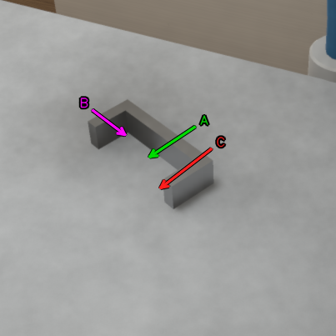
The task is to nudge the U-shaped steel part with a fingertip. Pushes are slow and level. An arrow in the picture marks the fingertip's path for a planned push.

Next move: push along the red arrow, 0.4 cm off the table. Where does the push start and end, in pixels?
From (211, 149) to (160, 187)

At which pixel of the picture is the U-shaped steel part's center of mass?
(156, 147)

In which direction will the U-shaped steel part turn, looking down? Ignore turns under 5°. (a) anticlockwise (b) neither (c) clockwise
c
